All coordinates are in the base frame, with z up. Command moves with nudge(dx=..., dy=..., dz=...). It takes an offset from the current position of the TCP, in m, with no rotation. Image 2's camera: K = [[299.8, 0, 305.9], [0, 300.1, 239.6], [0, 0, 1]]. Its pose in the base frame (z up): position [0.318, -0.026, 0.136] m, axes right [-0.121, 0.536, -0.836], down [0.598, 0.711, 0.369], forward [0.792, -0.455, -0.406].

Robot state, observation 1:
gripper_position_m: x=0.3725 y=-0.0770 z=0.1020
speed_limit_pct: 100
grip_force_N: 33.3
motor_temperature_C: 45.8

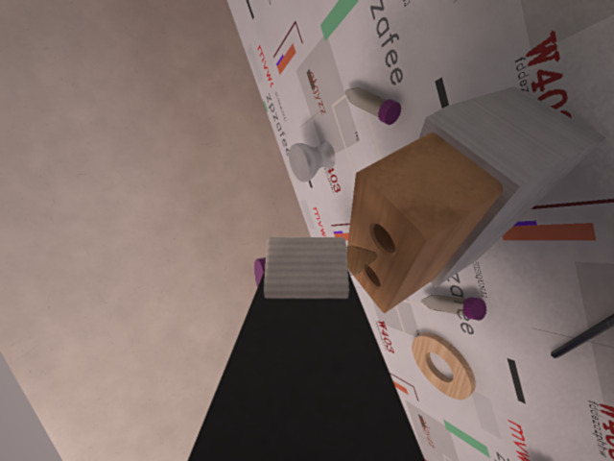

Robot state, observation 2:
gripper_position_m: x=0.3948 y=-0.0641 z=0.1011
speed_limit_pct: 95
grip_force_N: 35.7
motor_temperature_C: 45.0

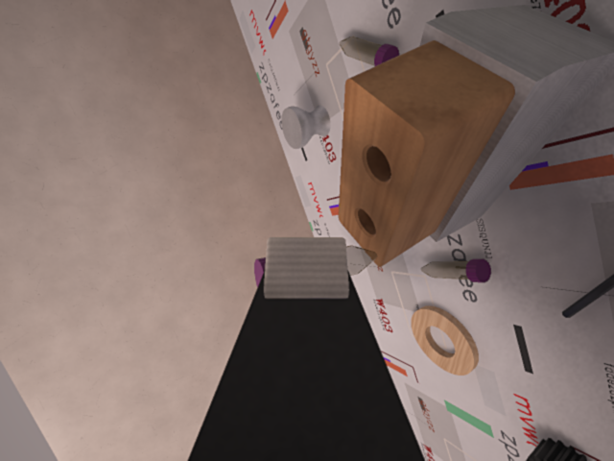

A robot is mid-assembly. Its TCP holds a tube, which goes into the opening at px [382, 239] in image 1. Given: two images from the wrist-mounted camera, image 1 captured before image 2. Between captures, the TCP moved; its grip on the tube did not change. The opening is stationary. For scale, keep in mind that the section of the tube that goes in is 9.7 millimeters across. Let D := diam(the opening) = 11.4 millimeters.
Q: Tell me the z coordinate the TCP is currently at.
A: 0.1011
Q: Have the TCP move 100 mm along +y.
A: nudge(dx=0.0000, dy=0.1000, dz=0.0000)
